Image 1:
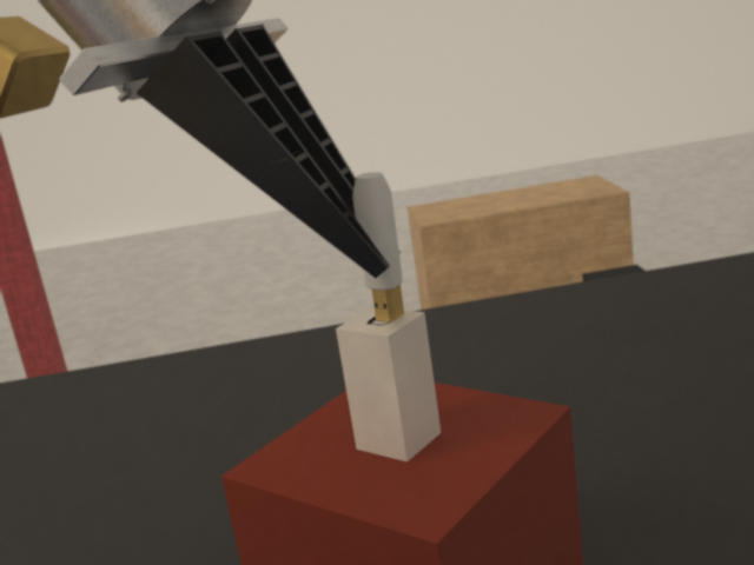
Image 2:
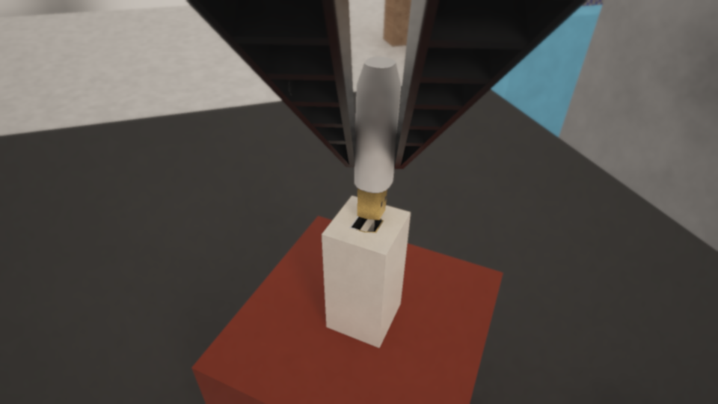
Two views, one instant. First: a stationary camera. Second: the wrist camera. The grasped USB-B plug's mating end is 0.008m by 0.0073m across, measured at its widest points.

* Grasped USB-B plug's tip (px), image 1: (388, 317)
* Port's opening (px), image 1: (380, 320)
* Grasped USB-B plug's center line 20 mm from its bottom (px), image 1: (381, 261)
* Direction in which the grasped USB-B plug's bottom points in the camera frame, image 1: [0.13, 0.94, 0.33]
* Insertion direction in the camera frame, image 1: [0.14, 0.94, 0.31]
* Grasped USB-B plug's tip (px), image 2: (372, 212)
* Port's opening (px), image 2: (367, 223)
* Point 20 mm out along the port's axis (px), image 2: (369, 171)
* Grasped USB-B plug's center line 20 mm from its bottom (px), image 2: (374, 159)
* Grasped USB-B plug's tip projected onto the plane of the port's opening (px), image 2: (371, 216)
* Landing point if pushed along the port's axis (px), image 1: (389, 321)
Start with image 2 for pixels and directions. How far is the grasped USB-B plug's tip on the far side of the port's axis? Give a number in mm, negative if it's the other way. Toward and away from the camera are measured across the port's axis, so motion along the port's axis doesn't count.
3.6
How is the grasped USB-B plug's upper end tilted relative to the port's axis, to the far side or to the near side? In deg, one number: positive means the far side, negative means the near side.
0.9
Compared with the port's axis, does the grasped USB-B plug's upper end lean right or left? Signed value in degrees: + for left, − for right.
-0.6
